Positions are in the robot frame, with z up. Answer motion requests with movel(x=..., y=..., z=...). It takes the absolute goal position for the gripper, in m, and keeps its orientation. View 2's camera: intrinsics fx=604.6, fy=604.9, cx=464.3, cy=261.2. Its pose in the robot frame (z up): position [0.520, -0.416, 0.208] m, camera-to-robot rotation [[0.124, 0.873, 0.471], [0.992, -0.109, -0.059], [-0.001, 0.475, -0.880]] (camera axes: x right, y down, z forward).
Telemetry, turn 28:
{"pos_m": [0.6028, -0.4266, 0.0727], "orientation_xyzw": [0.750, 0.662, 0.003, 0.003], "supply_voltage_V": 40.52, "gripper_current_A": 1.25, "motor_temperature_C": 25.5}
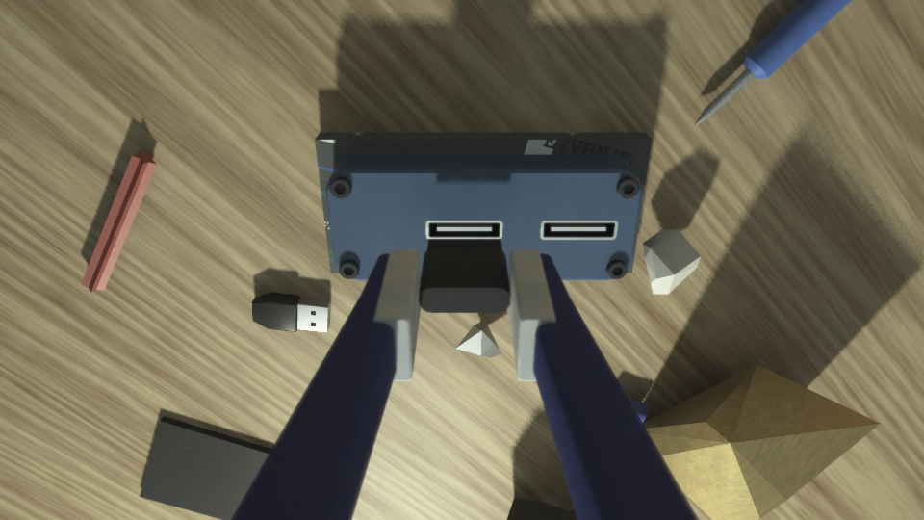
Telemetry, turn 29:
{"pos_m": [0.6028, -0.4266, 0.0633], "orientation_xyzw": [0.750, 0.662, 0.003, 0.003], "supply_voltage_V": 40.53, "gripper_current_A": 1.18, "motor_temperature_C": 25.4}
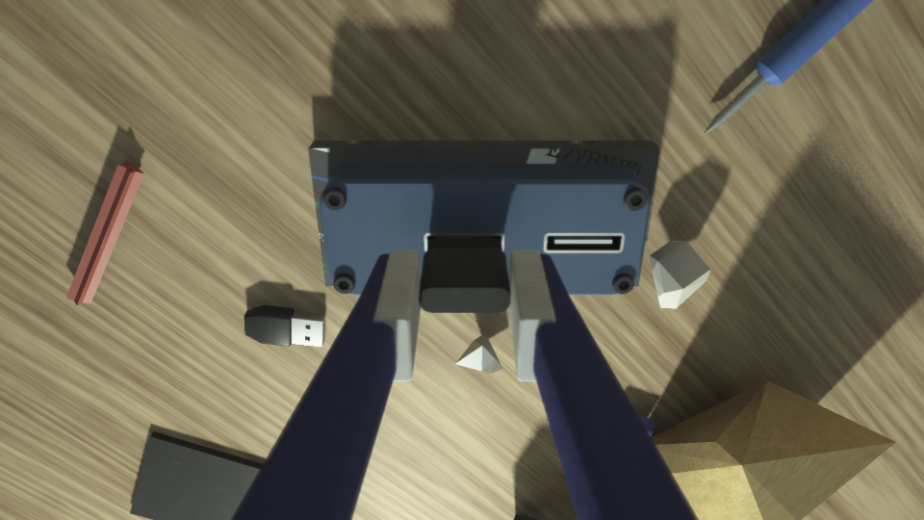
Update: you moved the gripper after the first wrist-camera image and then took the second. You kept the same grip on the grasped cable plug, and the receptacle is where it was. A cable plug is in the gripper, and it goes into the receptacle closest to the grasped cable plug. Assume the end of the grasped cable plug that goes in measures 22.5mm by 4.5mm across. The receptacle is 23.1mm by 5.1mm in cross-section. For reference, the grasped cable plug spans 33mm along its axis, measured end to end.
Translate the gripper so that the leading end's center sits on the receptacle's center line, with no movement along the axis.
movel(x=0.6028, y=-0.4268, z=0.0633)
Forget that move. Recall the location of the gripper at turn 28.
[0.6028, -0.4266, 0.0727]
